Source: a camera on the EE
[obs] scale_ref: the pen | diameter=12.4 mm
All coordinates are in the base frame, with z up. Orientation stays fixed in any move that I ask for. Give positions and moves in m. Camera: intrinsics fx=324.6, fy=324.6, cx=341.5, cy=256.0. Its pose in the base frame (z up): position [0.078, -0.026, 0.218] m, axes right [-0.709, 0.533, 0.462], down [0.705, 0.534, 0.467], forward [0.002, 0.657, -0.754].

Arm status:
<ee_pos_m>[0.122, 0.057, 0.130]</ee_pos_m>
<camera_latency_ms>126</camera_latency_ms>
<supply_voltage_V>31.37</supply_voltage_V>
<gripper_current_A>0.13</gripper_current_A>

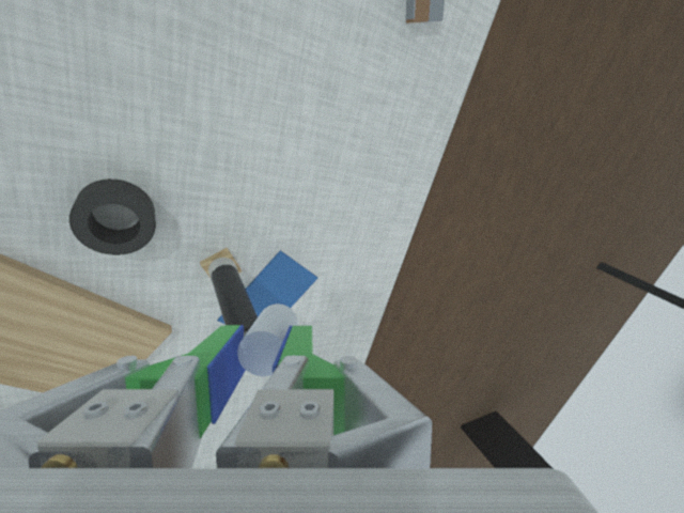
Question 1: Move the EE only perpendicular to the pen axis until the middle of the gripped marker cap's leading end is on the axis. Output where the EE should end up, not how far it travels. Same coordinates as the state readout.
[0.150, 0.075, 0.130]

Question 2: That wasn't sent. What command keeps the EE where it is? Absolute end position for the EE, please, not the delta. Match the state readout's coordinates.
[0.122, 0.057, 0.130]
